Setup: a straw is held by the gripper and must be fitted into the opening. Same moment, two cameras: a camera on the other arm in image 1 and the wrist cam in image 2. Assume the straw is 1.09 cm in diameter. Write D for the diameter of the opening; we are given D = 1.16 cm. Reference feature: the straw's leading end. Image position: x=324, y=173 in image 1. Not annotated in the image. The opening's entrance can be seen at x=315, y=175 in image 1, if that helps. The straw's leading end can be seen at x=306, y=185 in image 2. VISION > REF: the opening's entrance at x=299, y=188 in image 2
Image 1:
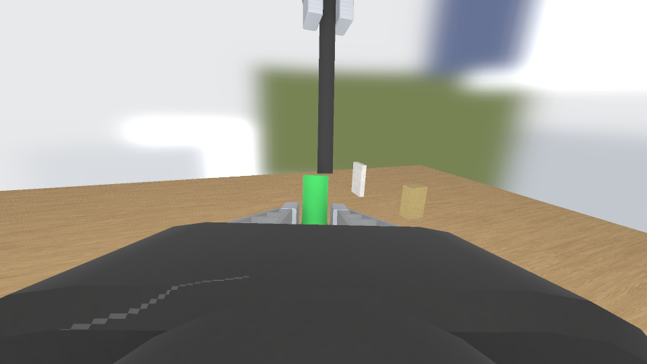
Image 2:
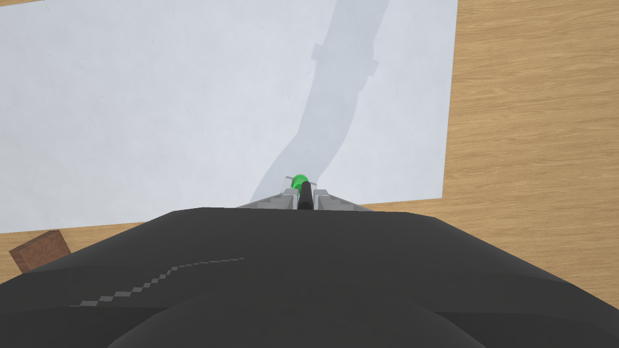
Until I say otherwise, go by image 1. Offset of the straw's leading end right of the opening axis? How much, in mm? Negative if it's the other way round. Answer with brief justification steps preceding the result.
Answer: Tip at x=324, y=173, opening at x=315, y=175
Gap along the axis ≈ 1.1 mm
Pushed straight in, it lands at x=324, y=175
Its miss has a component of 9.1 px right
Scale that way ≈ 1.45 px/mm
Offset = 9.1 / 1.45 = 6.3 mm
=> +6.3
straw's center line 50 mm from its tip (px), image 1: x=326, y=101
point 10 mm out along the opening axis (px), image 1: x=316, y=160
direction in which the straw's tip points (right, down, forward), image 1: [-0.02, 1.00, 0.05]
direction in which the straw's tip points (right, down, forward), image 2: [-0.02, -0.08, 1.00]
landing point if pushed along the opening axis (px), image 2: x=306, y=185
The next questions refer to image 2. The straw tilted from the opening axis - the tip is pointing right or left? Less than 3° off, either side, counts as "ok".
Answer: ok
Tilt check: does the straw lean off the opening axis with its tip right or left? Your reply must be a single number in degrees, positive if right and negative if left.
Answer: +1
